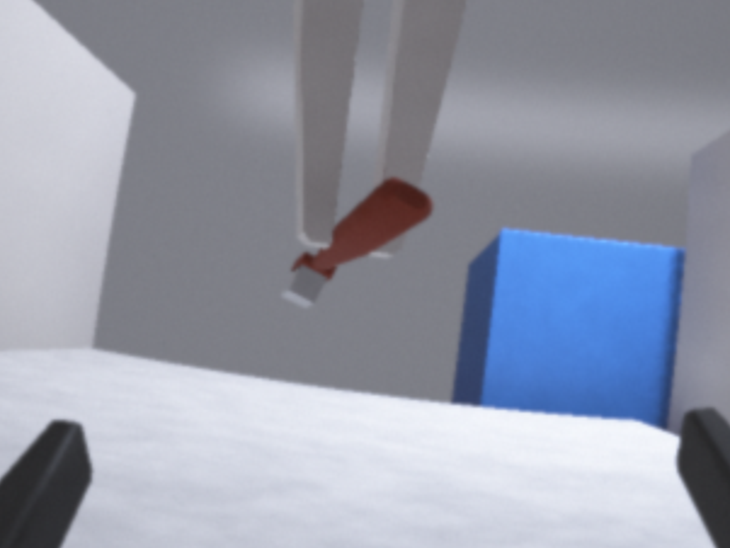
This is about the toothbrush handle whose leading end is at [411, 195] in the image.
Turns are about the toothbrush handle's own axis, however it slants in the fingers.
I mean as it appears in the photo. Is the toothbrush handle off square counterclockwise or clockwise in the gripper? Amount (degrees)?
Clockwise, 19.3°
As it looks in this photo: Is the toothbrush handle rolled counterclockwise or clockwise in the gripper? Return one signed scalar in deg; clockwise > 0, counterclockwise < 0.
19.3
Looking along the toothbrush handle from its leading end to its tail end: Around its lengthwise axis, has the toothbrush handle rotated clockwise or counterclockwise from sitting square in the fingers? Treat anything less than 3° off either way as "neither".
Clockwise
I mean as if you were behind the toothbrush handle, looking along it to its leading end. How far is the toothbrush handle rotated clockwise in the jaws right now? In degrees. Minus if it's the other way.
-19.3
